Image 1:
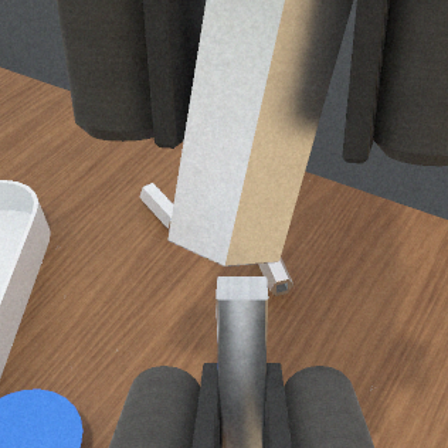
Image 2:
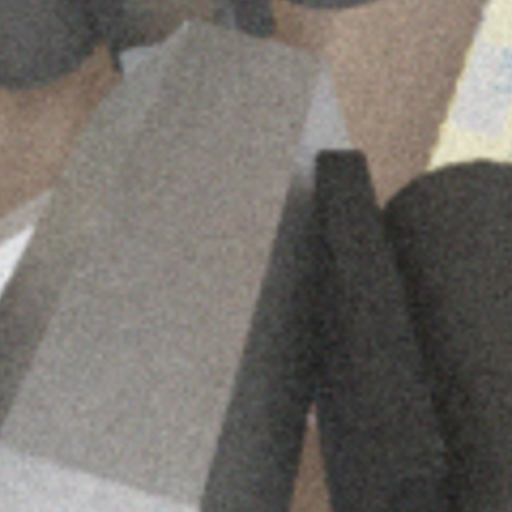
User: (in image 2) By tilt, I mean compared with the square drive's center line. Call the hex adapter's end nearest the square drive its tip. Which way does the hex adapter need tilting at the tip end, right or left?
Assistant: Left
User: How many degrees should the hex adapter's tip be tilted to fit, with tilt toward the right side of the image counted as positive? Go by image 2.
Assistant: -13°
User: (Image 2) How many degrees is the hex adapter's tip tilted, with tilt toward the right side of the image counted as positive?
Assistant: 13°
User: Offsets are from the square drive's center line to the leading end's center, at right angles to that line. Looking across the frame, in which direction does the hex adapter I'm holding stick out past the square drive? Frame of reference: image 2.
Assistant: To the right.
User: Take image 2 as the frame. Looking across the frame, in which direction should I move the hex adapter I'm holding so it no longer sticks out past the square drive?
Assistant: To the left.
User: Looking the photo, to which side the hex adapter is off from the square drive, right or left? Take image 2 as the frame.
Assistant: Right
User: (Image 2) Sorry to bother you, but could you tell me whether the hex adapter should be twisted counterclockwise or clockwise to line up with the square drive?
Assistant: Clockwise
